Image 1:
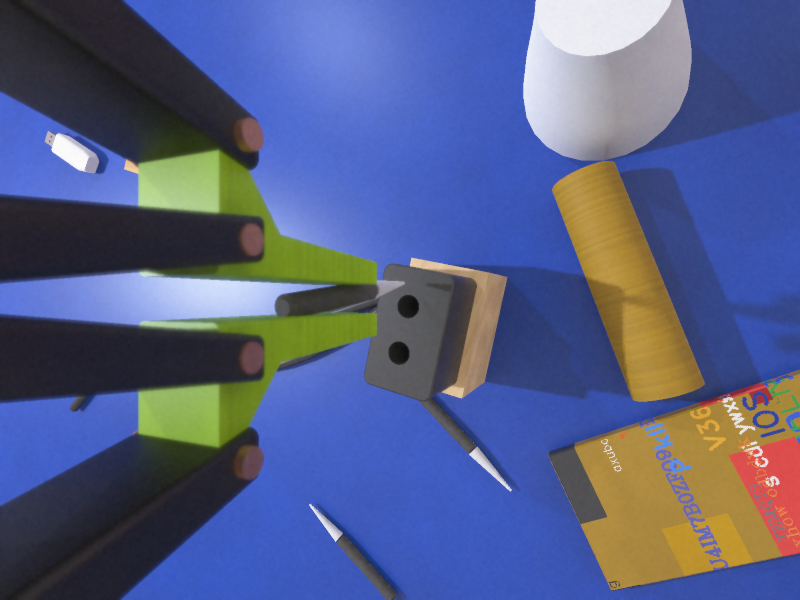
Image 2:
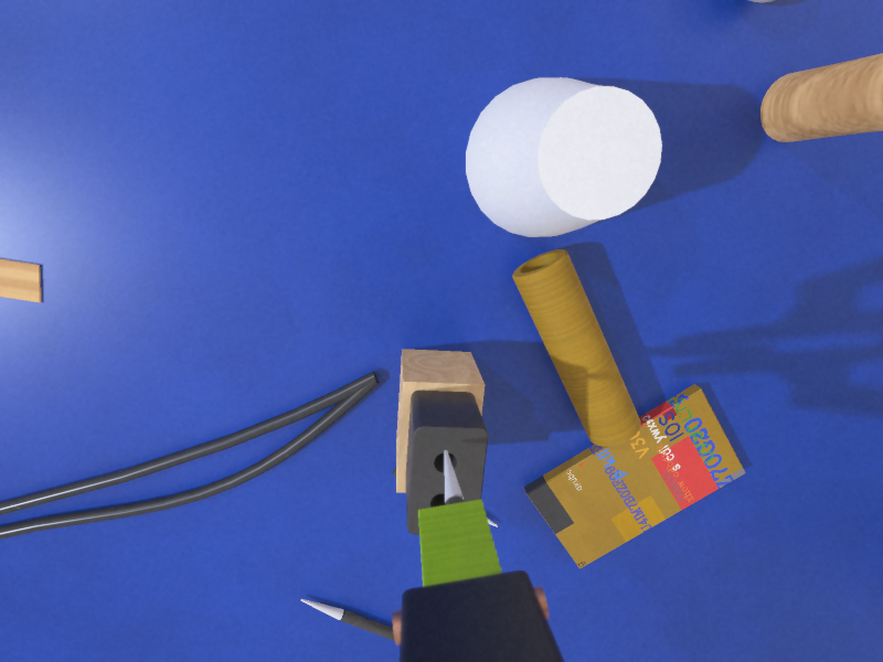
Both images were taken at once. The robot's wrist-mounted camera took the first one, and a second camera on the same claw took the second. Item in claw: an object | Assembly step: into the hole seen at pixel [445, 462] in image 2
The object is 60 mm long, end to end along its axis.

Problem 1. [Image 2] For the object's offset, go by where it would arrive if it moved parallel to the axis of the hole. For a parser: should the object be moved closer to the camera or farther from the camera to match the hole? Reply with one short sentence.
It should be moved farther from the camera.
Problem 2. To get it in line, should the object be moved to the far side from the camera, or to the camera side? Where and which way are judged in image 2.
To the far side from the camera, 7.3 mm.
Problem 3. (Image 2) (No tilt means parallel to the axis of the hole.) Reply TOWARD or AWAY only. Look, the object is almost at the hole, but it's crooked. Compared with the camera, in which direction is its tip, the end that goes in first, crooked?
TOWARD
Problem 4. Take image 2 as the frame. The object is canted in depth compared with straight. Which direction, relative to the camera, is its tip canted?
Toward the camera
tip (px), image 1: (403, 283)
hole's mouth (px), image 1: (408, 306)
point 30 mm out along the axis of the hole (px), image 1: (364, 308)
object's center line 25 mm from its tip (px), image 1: (366, 290)
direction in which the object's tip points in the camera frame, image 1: [0.40, -0.11, 0.91]
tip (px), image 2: (445, 451)
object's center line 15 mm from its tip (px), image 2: (451, 483)
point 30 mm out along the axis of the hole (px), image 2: (455, 522)
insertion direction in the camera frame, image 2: [-0.07, -0.29, 0.95]
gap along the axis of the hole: 5.3 mm
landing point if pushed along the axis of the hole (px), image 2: (444, 442)
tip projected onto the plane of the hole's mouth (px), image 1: (409, 283)
